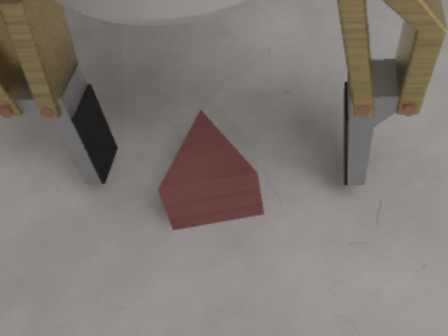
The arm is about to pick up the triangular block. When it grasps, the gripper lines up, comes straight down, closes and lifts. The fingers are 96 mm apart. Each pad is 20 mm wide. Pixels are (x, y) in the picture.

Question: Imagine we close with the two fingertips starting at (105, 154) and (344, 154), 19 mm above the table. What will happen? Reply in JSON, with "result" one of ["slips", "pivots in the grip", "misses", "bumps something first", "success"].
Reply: {"result": "success"}
